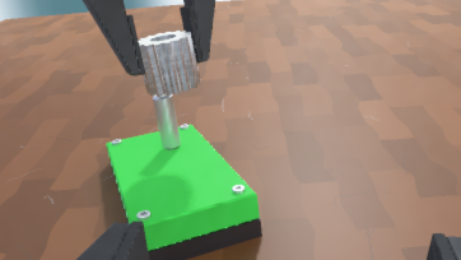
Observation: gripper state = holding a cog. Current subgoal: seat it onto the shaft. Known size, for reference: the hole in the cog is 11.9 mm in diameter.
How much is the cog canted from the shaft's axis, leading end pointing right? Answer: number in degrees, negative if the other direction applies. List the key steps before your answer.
Leading end at (174, 86)
20 mm back along its center line: (164, 43)
If it were straight, that would be at (166, 42)
The difference has a component of 2.2 px left
At about 2.29 px/mm, that's 2.2 / 2.29 = 1.0 mm
Its tail end leans asin(1.0 / 20) = 3° that way, so its leading end points right
Final answer: 3
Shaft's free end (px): (162, 94)
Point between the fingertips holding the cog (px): (168, 67)
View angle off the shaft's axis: 76°
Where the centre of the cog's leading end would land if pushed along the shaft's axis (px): (176, 97)
